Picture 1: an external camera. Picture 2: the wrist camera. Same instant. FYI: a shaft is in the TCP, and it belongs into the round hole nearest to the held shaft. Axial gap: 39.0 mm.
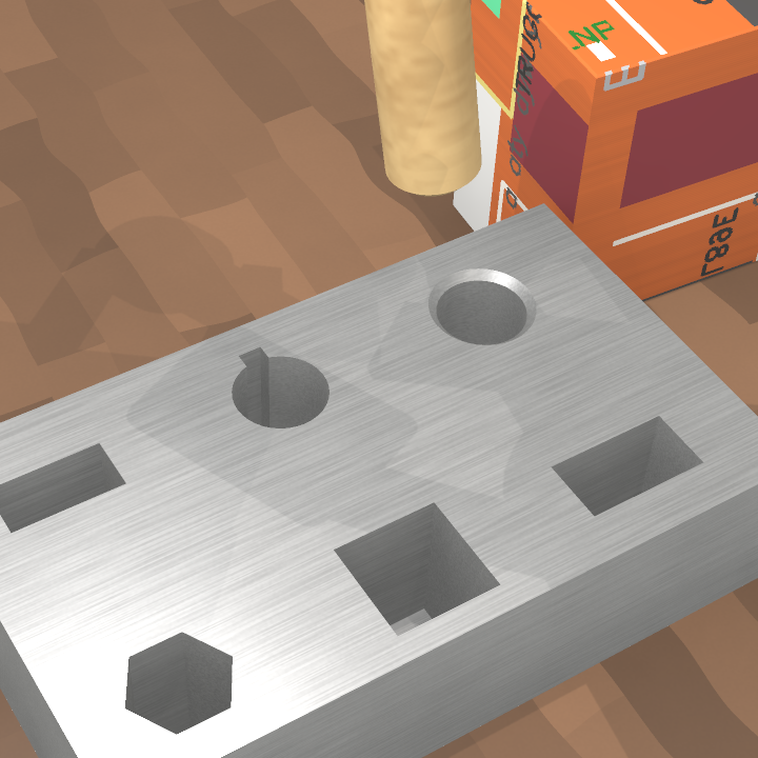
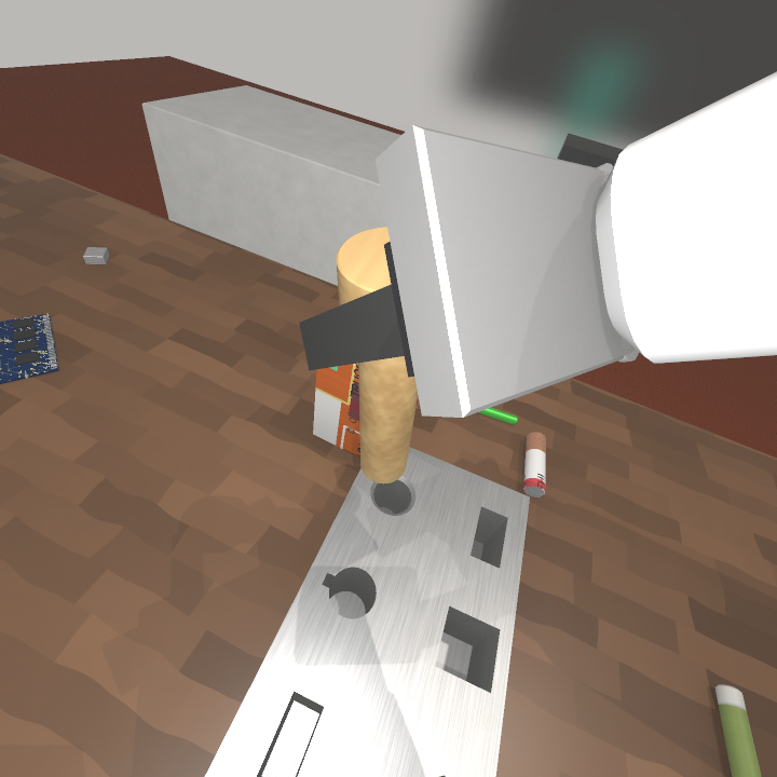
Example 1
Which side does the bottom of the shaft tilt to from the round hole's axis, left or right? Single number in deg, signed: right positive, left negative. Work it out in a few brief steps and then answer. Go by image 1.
Bottom at [434, 171]
30 mm back along its center line: [422, 56]
If it were straight, that would be at [442, 59]
The difference has a component of 20.1 px left
At about 4.87 px/mm, that's 20.1 / 4.87 = 4.1 mm
Its rear end leans asin(4.1 / 30) = 8° that way, so its bottom points right
So: 8

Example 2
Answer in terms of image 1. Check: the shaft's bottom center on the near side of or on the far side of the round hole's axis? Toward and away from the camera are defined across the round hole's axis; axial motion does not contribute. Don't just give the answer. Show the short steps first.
Image 1: bottom at [434, 171], round hole at [482, 306]
Image 2: bottom at [383, 464], round hole at [393, 493]
Let g be the gap along the axis, d the offset away from image 1's camera, and s the offset to the right in image 1
s ≈ -13.7 mm
In image 1 it looks 28.0 mm out along the axis: 0.71 g + 0.7 d + 0.02 s = 28.0
In image 2 it looks -9.0 mm across the axis (right is positive): -0.78 d + 0.62 s = -9.0
Solving: g = 39.2 mm, d = 0.6 mm
So: Far side

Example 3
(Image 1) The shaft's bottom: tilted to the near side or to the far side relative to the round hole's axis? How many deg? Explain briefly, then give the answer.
If it were straight, the shaft would be seen about 50° from end-on
It's seen about 52° from end-on
Its rear end leans 52 - 50 = 2° to the far side, so its bottom points to the near side
So: 2° to the near side
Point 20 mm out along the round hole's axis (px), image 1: [489, 243]
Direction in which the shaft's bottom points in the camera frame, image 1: [0.10, 0.70, 0.71]
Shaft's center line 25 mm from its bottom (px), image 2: [385, 435]
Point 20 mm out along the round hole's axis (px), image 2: [400, 475]
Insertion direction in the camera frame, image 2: [-0.17, 0.67, 0.72]
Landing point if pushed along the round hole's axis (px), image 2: [371, 503]
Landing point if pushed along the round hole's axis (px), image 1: [424, 298]
